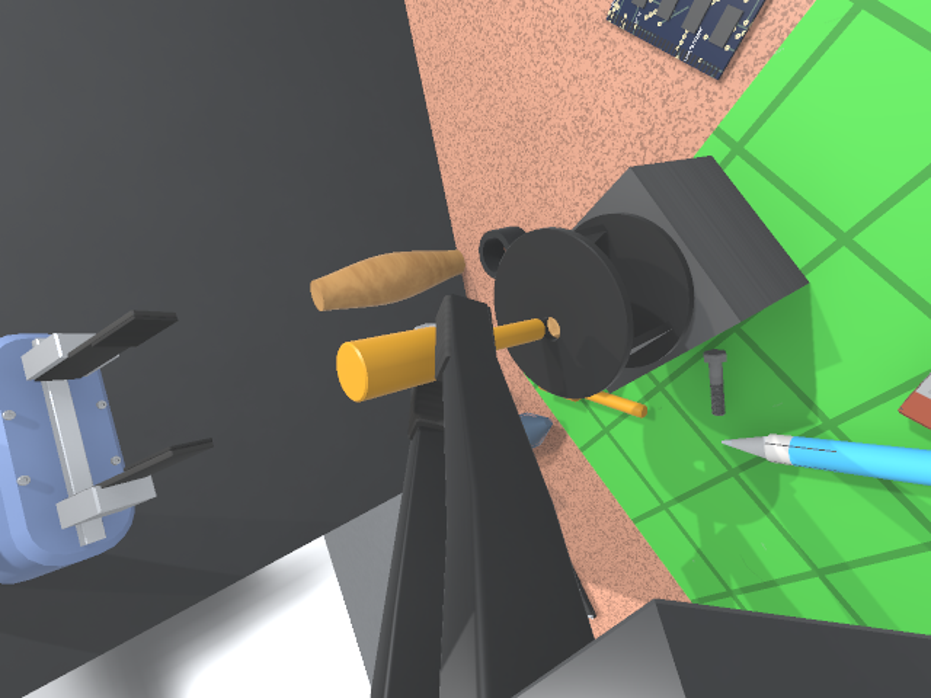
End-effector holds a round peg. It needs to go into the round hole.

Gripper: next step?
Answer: Tilt the round peg's rear end 5° toward the bottom of the picture and 7° away from the viewer, pivoting on its tip. Move the round peg 1.6 mm toward the bottom of the picture and 1.0 mm toward the viewer. Then push it straight in.
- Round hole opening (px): (550, 328)
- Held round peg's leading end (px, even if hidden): (537, 328)
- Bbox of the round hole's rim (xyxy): [541, 316, 560, 340]
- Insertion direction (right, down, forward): [0.78, -0.29, 0.55]
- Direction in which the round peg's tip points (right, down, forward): [0.74, -0.18, 0.64]
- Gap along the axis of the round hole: 4.7 mm
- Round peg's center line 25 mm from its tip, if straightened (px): (484, 349)
